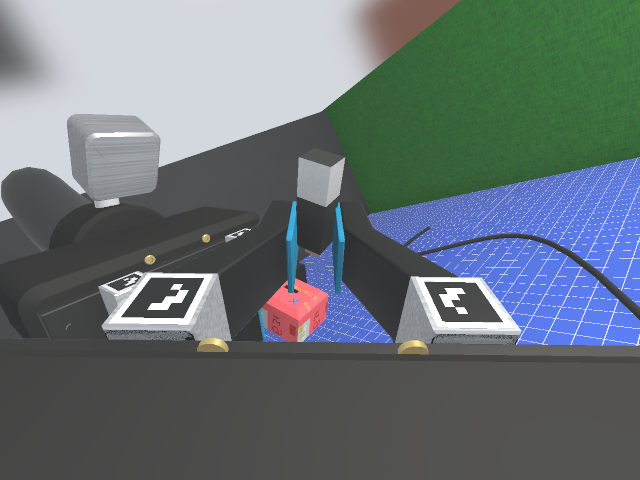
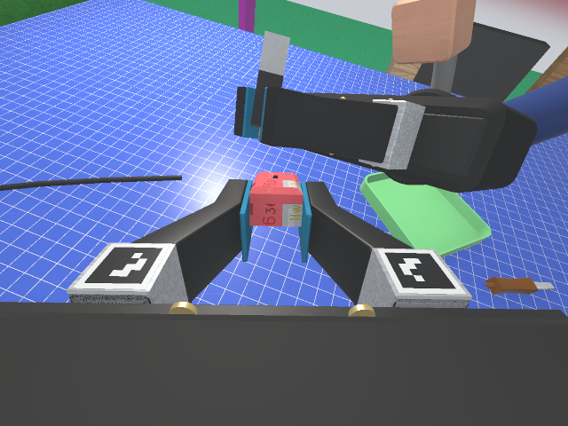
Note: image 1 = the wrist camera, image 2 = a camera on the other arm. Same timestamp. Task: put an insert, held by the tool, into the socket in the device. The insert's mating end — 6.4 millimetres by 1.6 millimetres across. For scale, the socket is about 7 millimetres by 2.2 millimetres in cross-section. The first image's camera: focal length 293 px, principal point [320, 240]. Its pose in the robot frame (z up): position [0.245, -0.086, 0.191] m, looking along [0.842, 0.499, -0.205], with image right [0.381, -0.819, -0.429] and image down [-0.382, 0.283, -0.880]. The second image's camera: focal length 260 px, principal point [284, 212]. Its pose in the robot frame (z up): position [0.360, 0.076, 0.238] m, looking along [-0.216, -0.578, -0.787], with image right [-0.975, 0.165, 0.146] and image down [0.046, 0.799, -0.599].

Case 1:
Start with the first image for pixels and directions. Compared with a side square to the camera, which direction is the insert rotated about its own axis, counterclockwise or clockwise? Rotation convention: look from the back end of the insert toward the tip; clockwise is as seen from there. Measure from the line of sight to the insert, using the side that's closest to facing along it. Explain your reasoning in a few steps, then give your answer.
Across its tip, its midline runs from [305, 250] to [319, 256]
Square to the camera, that would run from [304, 252] to [320, 254]
So it's rolled about 26° clockwise
So: clockwise
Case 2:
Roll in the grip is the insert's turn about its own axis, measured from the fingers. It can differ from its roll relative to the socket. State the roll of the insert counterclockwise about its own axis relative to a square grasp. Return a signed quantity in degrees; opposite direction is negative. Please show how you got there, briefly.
Across its tip, its midline runs from [305, 250] to [319, 256]
Square in the fingers, that would run from [304, 252] to [320, 253]
So it's rolled about 29° clockwise
So: -29
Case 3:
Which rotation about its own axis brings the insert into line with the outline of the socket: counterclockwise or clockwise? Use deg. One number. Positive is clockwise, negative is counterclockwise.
+6
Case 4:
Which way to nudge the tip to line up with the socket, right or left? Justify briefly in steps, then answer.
Tip at [312, 253], socket at [291, 289]
Gap along the axis ≈ 15.8 mm
Pushed straight in, it lands at [310, 284]
Its miss has a component of 18.4 px right
Scale that way ≈ 2.33 px/mm
Offset = 18.4 / 2.33 = 7.9 mm
So: left
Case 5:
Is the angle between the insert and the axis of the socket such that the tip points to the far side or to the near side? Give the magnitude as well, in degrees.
12° to the far side
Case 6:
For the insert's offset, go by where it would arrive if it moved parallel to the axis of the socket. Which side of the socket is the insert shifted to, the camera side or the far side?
The far side, 3.7 mm.
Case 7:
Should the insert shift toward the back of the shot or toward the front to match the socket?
Toward the front
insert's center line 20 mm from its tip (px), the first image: [316, 212]
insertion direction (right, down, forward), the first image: [-0.08, 0.89, 0.44]
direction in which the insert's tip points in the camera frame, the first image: [-0.09, 0.78, 0.61]
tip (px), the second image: [259, 140]
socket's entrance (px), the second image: [275, 176]
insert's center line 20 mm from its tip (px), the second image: [267, 93]
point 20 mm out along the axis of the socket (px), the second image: [276, 131]
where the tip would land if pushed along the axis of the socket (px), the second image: [259, 174]
